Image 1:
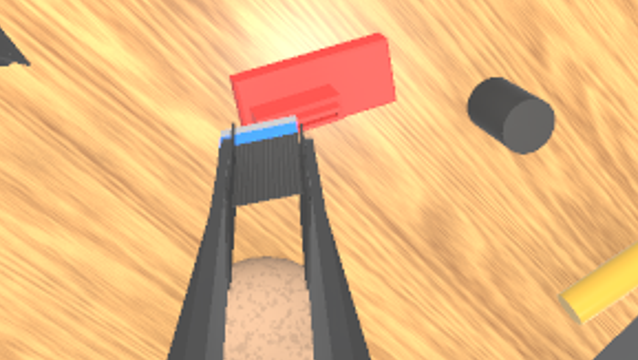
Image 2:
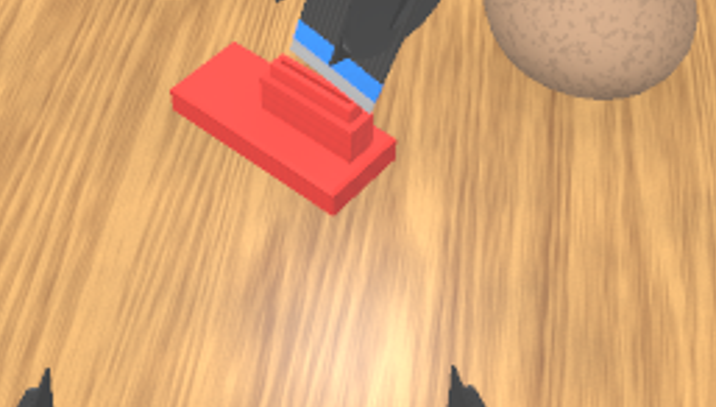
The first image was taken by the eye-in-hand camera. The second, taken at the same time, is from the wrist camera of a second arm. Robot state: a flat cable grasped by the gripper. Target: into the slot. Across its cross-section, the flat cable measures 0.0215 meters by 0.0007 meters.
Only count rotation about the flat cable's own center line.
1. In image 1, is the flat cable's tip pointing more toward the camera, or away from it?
Away
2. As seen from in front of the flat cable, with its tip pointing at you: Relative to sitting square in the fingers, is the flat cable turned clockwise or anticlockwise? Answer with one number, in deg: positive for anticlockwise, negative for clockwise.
-13
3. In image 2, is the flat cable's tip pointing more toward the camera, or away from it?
Away
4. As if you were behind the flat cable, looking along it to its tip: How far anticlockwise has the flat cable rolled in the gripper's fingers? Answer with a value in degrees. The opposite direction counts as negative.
13
